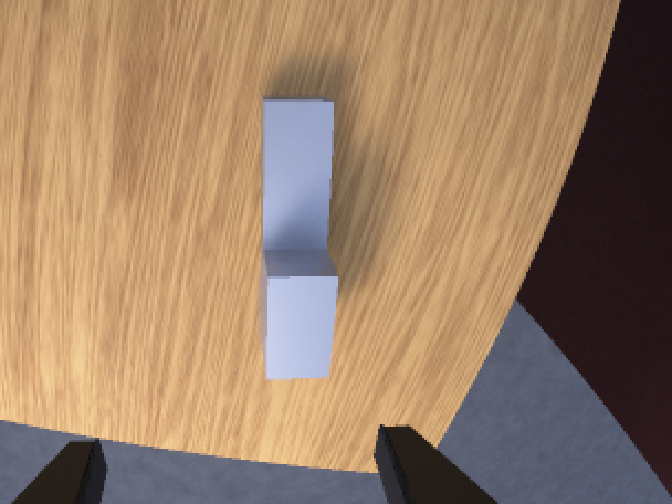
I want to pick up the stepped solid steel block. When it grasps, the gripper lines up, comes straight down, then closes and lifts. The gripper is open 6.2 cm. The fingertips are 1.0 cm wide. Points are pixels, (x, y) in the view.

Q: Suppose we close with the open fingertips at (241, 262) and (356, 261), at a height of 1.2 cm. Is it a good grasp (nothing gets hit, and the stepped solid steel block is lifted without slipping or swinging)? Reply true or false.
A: true
